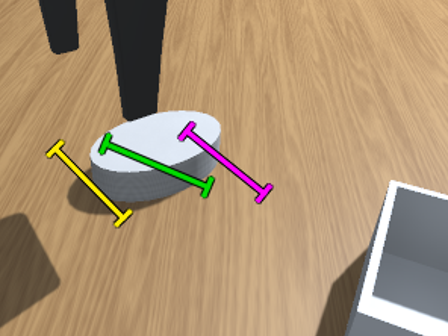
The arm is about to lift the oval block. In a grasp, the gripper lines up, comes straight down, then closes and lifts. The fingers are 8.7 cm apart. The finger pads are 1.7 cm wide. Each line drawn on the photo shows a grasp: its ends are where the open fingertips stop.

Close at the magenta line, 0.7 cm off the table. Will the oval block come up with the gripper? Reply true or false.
false
